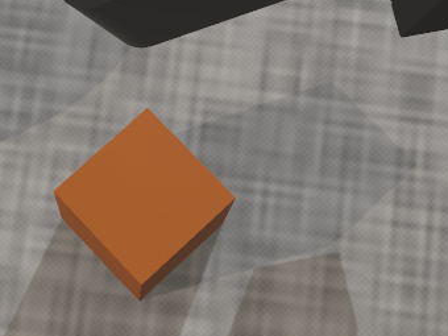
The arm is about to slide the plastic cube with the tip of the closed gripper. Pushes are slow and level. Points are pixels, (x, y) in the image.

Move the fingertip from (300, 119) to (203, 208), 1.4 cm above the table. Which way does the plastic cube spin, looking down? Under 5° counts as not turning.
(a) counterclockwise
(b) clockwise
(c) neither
b
